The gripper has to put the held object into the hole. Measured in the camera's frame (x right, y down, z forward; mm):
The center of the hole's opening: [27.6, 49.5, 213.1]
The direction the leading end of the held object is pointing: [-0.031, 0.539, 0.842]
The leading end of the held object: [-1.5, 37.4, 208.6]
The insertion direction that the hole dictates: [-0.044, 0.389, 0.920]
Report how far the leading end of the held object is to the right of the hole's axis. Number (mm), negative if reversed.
-29.4

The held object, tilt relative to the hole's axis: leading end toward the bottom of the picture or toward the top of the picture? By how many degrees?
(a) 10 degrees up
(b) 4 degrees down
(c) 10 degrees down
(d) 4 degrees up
c

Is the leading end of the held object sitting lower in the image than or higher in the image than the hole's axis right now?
Higher

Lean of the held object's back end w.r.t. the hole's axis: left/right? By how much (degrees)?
Left, 1 degree
